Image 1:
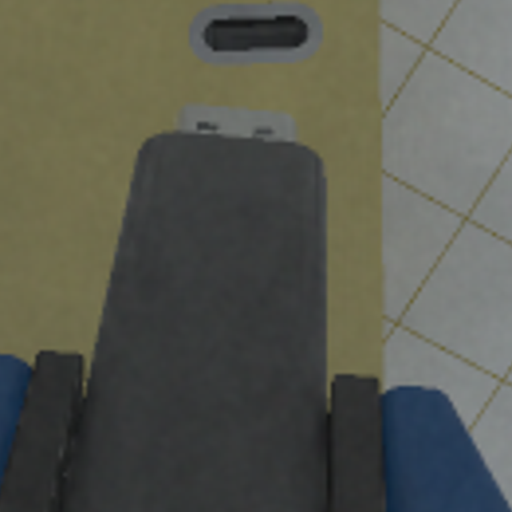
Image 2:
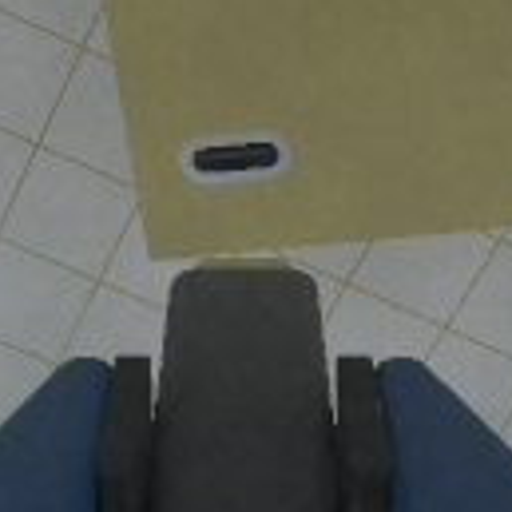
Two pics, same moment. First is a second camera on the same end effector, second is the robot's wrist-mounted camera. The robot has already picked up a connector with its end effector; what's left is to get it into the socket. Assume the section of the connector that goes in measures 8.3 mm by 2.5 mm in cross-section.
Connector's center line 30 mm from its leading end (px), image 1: (206,396)
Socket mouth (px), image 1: (256,33)
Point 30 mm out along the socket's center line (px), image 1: (270,163)
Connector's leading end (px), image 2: (243,270)
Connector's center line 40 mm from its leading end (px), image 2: (243,491)
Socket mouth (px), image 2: (235,157)
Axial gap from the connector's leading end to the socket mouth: 22.7 mm
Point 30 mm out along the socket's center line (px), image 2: (213,312)
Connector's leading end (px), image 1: (236,123)
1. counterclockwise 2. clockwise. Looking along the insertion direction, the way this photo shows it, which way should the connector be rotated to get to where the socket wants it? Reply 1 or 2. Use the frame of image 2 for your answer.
1
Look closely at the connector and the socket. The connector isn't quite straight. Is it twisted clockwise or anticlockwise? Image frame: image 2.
clockwise
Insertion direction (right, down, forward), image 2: [0.05, -0.47, 0.88]
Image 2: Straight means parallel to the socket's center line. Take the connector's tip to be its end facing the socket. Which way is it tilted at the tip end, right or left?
left
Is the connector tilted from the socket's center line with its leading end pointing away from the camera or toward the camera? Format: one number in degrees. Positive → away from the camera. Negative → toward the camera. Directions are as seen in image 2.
9
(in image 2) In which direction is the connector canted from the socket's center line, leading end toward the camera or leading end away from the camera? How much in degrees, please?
Away, 9 degrees
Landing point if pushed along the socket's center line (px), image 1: (230,30)
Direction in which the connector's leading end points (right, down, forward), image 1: [-0.06, -0.36, 0.93]
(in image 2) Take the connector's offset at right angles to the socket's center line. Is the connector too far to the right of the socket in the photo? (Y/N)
Y
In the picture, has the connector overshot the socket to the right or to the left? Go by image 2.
It has overshot to the right.
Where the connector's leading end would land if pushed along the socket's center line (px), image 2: (256,158)
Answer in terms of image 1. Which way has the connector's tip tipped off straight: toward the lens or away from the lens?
Toward the lens, by 8°.
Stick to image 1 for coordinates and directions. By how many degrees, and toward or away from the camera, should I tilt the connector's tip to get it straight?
8 degrees, away from the camera.
